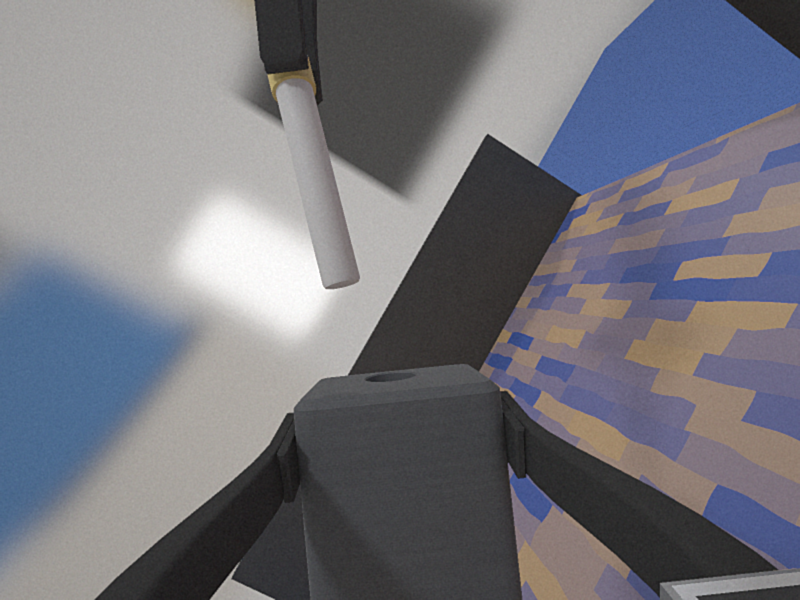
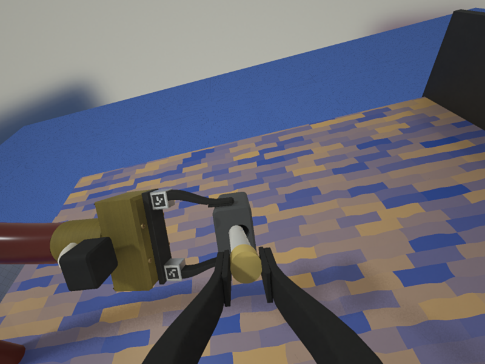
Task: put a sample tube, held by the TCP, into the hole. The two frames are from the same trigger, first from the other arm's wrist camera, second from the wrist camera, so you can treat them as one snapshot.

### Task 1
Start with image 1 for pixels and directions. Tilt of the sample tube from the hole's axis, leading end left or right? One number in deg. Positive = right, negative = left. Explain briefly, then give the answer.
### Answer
Leading end at (342, 284)
50 mm back along its center line: (303, 127)
If it were straight, that would be at (326, 116)
The difference has a component of 25.0 px left
At about 3.37 px/mm, that's 25.0 / 3.37 = 7.4 mm
Its rear end leans asin(7.4 / 50) = 9° that way, so its leading end points right
Final answer: +9
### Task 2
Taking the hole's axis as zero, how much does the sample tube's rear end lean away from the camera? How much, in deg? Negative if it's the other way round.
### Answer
+5
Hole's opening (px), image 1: (390, 376)
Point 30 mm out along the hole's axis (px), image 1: (380, 276)
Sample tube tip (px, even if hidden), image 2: (236, 232)
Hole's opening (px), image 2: (241, 232)
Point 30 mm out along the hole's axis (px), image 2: (242, 247)
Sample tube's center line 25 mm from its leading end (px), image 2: (238, 240)
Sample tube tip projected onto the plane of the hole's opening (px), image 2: (236, 221)
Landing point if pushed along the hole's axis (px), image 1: (351, 382)
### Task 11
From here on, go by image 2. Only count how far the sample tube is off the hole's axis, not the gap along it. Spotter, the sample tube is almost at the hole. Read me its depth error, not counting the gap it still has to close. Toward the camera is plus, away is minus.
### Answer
+11.1 mm
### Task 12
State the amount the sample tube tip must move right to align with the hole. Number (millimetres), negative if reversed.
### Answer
+3.8
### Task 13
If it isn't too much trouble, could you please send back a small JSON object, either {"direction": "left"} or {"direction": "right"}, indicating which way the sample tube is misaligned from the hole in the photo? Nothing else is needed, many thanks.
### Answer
{"direction": "left"}
